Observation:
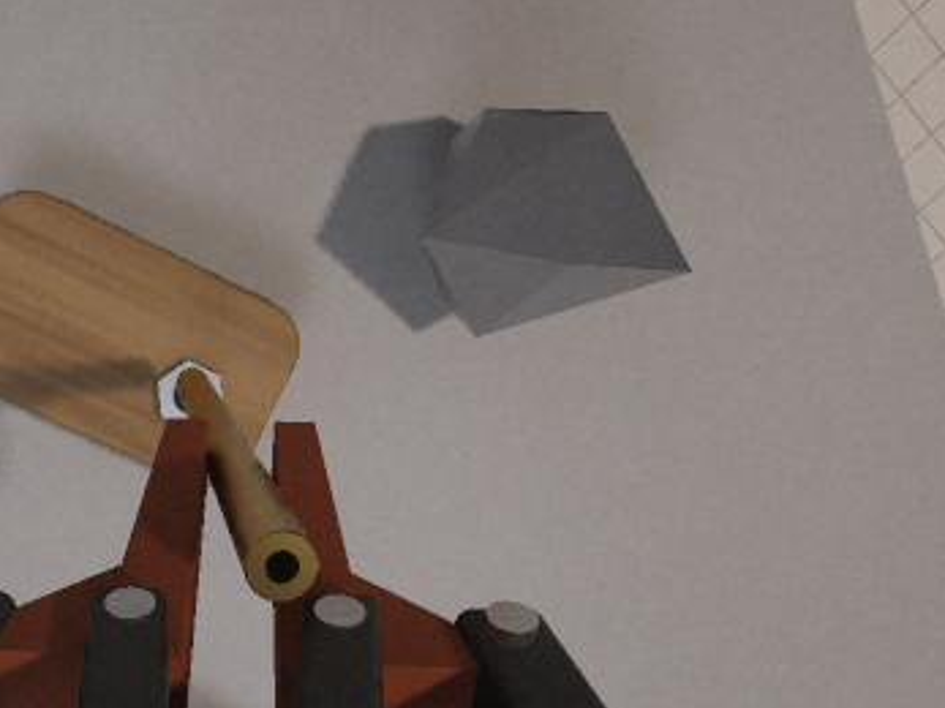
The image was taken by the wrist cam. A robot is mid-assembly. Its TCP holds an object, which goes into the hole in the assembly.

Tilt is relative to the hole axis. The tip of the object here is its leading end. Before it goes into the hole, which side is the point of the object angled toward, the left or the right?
It's angled toward the left.

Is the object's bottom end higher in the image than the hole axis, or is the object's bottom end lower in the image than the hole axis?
higher

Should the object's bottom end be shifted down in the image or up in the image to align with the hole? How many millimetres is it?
down, 6 mm

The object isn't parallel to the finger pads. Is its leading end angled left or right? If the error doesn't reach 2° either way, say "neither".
left
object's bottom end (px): (192, 383)
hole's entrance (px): (190, 396)

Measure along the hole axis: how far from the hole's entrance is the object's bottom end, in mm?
Can't tell exactly from nearly end-on: probably 2 to 25 mm. A side view would help.
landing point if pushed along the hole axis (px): (193, 370)
